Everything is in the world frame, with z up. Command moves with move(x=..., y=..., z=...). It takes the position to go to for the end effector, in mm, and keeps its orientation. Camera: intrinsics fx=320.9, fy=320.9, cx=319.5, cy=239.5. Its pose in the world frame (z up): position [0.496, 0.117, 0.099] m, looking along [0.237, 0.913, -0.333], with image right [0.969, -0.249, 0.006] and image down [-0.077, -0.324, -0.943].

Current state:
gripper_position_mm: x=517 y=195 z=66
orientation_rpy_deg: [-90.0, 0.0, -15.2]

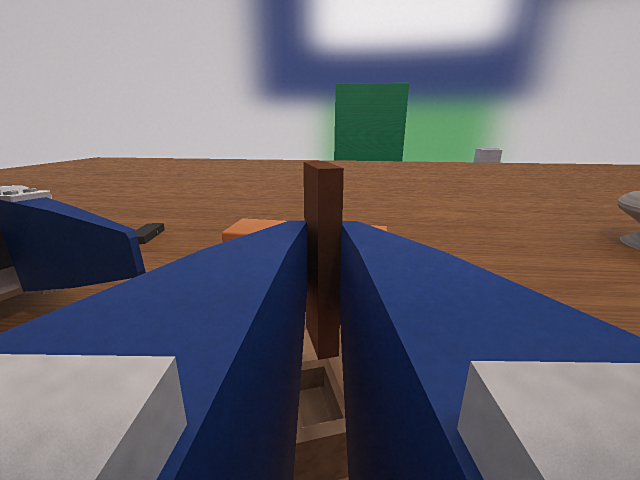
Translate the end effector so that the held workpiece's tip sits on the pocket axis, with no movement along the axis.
move(x=515, y=195, z=66)
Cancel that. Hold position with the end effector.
move(x=517, y=195, z=66)
